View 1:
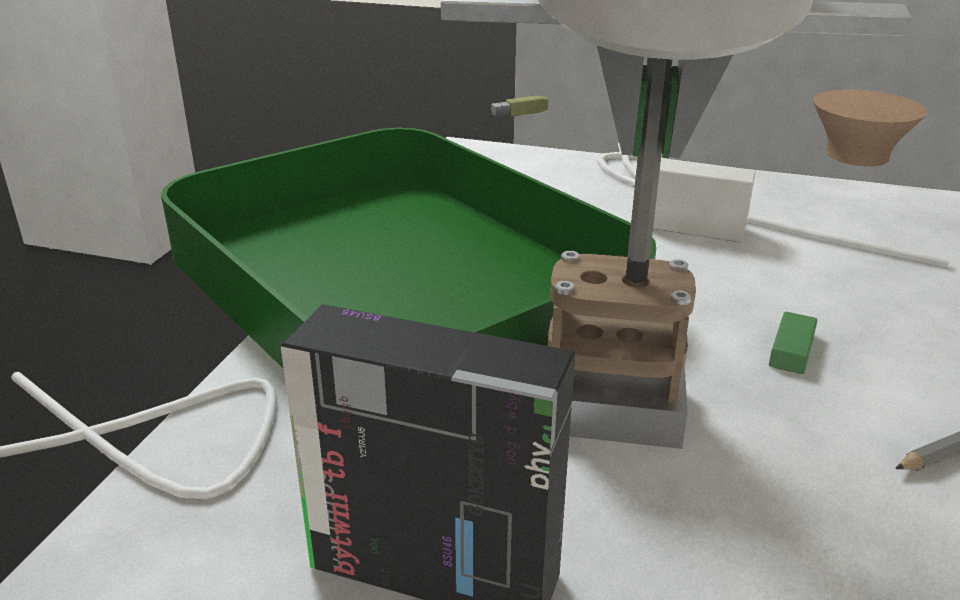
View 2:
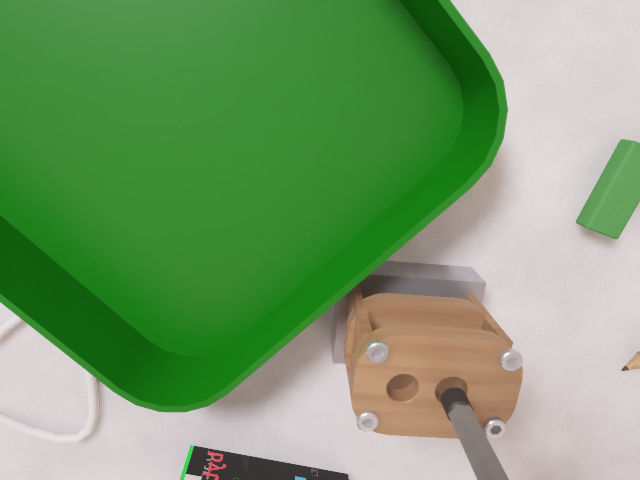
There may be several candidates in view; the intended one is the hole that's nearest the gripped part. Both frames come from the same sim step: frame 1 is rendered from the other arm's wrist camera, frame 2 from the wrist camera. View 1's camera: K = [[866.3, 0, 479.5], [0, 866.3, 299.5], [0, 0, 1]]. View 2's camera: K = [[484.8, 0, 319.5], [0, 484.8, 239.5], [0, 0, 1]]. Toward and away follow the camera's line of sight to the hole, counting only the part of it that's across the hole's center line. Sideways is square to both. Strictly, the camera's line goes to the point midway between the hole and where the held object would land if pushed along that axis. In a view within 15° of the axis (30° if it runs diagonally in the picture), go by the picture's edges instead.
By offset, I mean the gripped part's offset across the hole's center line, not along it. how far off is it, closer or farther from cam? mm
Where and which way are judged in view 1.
closer, 1 mm
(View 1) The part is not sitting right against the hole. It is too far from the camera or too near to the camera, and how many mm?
Too near to the camera, by 1 mm.
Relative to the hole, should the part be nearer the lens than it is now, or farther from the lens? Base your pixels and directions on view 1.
Farther
